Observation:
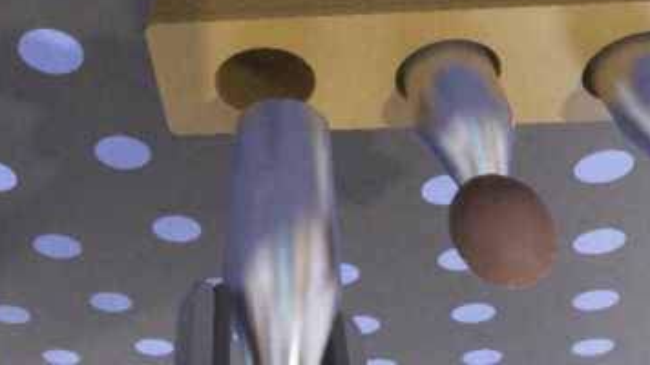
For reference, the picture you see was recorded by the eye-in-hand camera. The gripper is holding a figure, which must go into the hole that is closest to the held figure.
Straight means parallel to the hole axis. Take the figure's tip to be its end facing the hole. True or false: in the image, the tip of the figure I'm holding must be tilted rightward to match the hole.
False
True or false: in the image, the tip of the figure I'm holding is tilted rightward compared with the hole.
True
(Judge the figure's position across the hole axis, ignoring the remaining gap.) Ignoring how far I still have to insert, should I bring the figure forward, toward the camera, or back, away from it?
I should bring it back.
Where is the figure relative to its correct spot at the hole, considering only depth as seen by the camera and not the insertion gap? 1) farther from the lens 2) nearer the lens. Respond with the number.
2
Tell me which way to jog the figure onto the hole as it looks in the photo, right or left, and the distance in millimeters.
Left, 3.0 millimeters
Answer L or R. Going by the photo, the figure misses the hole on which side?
R
